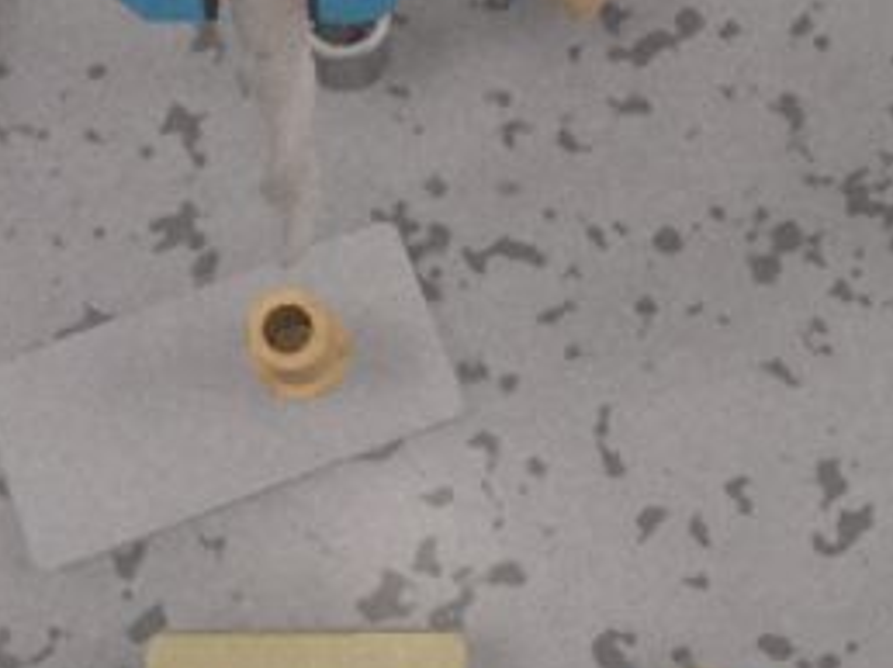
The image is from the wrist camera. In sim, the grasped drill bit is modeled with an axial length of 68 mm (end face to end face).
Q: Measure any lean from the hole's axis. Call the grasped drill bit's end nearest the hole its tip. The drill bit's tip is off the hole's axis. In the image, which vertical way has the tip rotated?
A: Down
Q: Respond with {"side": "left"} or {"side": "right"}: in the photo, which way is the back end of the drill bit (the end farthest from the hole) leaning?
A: {"side": "right"}
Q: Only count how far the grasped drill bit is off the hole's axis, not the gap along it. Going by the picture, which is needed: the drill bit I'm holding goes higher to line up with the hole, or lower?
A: lower
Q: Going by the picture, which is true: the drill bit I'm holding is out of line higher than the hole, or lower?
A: higher
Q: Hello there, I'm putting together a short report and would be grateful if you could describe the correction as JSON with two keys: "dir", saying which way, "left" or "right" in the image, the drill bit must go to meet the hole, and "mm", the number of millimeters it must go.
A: {"dir": "left", "mm": 4.5}
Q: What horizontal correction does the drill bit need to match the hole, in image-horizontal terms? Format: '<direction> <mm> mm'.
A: left 4.5 mm
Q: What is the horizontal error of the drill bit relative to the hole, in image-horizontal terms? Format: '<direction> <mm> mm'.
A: right 4.5 mm
